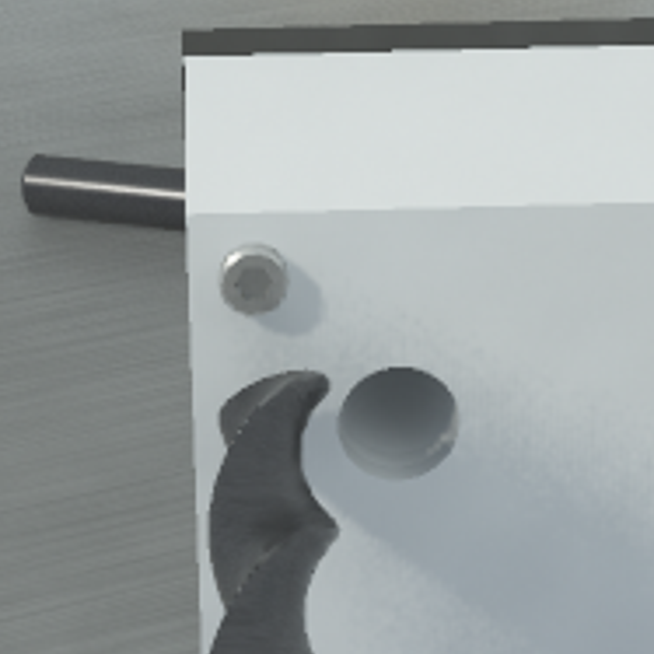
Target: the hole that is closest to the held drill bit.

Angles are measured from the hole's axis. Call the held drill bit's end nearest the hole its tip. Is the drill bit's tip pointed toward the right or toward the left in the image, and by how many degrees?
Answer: Toward the right, 2°
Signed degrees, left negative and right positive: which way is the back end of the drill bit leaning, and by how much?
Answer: -2°
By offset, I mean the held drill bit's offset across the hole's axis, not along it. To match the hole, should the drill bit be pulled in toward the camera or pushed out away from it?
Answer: Pushed out
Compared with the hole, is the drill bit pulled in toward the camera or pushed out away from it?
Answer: Pulled in
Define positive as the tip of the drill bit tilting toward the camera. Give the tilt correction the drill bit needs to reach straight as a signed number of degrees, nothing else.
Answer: -3
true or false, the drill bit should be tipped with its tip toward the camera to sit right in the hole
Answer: false
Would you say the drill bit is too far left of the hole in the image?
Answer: Yes
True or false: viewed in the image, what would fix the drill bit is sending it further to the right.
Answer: True
